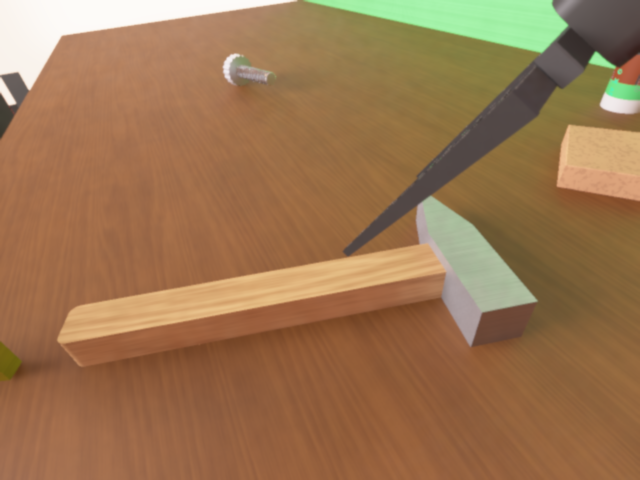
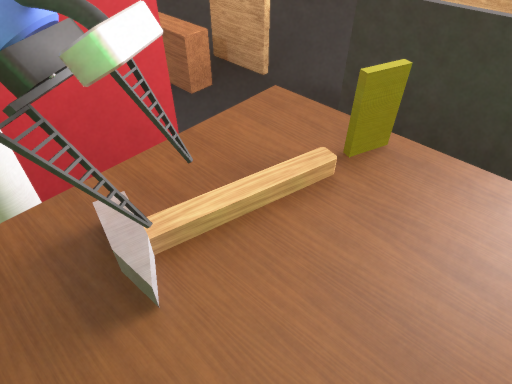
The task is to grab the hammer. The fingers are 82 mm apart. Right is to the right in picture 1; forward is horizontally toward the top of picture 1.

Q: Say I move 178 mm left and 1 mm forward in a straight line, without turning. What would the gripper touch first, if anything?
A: Nothing
